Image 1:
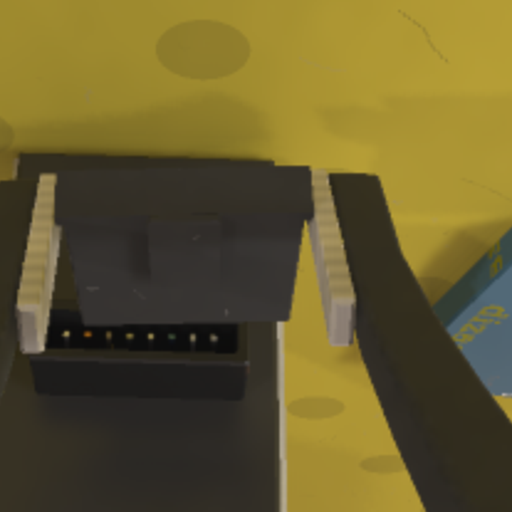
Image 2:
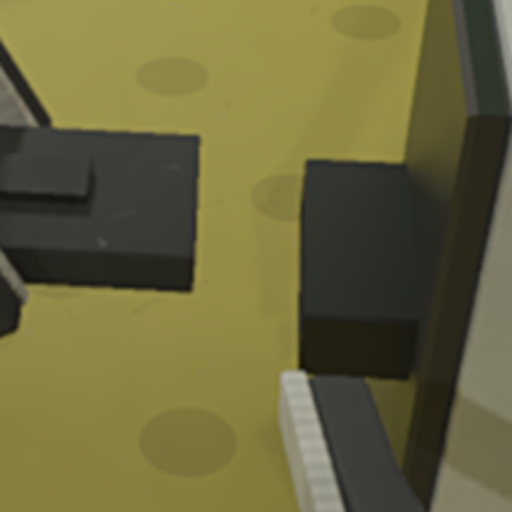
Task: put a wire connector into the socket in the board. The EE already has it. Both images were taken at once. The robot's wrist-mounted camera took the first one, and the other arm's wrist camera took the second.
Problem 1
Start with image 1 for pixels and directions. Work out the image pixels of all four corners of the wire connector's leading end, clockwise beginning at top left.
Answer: x=83, y=288, x=287, y=284, x=290, y=322, x=82, y=326

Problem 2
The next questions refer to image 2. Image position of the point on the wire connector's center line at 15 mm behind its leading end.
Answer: x=75, y=204

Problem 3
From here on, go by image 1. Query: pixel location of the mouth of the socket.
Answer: x=140, y=331

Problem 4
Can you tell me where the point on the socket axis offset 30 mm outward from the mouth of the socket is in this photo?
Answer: x=138, y=221

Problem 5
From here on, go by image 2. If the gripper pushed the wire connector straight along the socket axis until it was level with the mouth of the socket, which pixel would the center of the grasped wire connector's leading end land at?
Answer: x=302, y=215

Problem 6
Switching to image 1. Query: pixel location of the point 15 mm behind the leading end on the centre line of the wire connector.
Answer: x=184, y=251

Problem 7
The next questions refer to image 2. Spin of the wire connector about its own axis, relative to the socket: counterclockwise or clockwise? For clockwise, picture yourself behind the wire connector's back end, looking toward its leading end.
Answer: Counterclockwise

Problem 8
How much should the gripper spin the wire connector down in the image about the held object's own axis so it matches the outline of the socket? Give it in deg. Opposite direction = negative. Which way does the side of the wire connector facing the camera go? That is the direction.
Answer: 2

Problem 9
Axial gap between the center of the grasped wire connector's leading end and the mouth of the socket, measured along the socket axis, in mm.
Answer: 13 mm

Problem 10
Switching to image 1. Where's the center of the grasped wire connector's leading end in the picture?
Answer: x=185, y=305

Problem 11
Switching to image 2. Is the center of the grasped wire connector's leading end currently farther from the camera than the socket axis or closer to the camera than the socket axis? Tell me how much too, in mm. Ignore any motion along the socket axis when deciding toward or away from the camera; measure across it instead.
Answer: 3 mm farther

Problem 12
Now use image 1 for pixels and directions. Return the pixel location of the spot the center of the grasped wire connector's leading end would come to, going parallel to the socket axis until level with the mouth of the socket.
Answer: x=183, y=347

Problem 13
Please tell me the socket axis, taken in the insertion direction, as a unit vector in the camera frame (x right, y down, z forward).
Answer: [-0.02, 0.52, 0.85]

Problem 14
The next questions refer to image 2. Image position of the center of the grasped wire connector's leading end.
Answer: x=197, y=210

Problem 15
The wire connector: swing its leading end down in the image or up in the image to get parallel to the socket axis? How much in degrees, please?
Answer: 0°

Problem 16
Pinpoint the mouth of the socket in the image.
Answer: x=300, y=261

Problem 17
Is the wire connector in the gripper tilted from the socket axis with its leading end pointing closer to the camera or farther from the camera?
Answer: Farther

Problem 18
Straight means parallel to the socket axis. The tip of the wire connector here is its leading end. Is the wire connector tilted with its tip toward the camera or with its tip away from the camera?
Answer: It's tilted 2° with its tip away from the camera.

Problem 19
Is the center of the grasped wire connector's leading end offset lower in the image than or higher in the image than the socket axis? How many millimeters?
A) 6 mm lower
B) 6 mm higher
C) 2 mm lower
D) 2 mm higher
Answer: B

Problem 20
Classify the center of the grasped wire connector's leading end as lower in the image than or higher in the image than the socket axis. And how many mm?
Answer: 6 mm higher

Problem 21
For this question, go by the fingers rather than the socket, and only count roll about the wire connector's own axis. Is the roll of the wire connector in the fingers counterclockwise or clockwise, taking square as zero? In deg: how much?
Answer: 0°

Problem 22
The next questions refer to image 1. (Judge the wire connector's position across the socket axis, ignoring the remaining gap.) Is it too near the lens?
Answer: Yes

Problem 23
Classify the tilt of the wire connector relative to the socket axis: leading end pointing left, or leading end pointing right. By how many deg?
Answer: 2° right

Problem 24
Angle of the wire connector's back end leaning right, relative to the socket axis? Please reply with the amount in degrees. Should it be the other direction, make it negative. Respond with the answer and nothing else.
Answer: -2

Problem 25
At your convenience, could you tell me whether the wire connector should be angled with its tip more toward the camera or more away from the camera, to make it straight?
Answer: Toward
